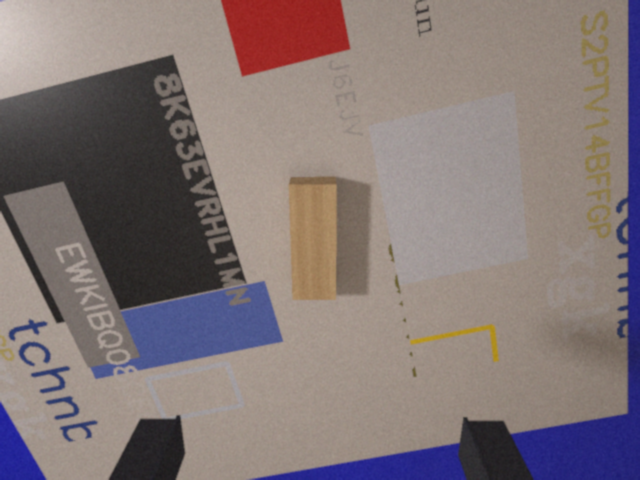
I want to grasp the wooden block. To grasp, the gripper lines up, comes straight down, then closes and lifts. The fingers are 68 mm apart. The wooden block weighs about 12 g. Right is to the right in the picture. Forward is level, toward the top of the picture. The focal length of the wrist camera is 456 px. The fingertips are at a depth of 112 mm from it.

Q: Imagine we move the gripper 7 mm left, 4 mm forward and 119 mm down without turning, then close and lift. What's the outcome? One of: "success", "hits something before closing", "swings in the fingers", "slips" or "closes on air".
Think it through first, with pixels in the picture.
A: Open fingertips: [238, 244] and [378, 245]
Their height above the table: 12 mm
Way in: clear.
The fingers overlap it by 4 mm from their tips.
Width at the pads: 21 mm
Once gripped, the pads press on it head-on.
Weight: about 12 g
Center of mass: [313, 239], 2 mm horizontally from the middle of where it's gripped
The pads can hold that.
Answer: success

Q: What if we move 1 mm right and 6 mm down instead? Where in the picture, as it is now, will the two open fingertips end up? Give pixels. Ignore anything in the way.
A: [192, 416] and [455, 418]

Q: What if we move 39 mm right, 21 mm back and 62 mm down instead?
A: [334, 357] and [509, 358]

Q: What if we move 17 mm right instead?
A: [254, 434] and [531, 436]

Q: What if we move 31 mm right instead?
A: [308, 434] and [586, 436]
